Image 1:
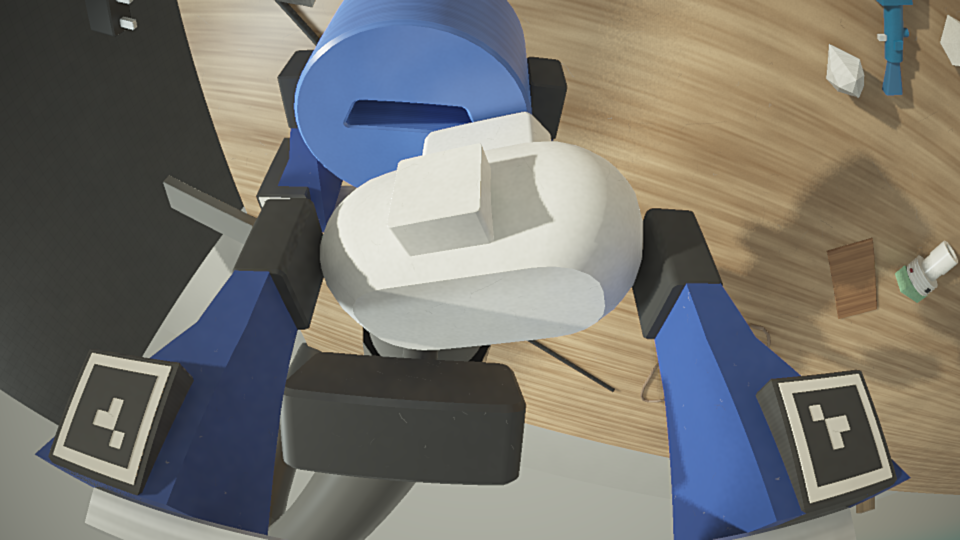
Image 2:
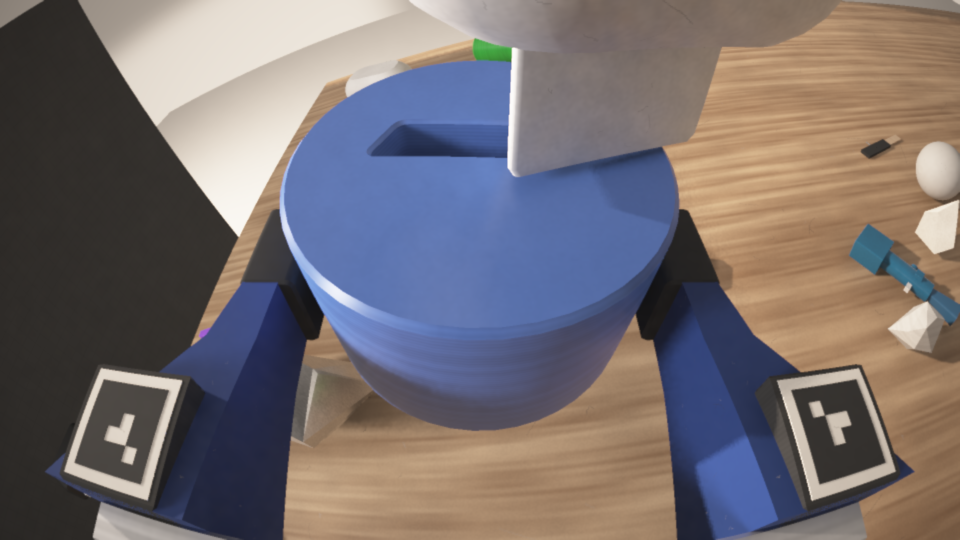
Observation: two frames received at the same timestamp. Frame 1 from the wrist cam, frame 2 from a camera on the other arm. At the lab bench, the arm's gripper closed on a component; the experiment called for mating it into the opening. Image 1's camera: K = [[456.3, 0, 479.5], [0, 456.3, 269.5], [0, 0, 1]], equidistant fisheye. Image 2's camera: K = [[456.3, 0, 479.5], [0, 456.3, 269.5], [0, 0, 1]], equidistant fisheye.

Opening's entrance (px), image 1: (409, 117)
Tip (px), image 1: (481, 133)
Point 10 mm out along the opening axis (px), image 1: (403, 147)
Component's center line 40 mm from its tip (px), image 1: (477, 285)
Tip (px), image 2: (598, 141)
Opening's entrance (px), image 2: (480, 137)
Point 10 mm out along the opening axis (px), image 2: (479, 75)
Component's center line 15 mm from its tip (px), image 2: (617, 42)
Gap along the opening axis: 1.5 mm
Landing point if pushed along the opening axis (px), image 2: (597, 150)
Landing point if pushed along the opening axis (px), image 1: (481, 129)
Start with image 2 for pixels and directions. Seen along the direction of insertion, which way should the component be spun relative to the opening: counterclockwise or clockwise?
It should be spun clockwise.
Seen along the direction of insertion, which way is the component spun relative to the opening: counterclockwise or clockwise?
It's spun counterclockwise.
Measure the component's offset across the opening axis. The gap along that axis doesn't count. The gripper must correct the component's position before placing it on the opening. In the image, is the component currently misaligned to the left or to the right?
To the right
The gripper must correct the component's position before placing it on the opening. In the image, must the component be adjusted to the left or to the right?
To the left
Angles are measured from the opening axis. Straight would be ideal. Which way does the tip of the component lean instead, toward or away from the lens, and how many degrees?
Toward the lens, 2°
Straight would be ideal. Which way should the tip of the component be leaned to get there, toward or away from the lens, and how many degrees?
Away from the lens, 2°
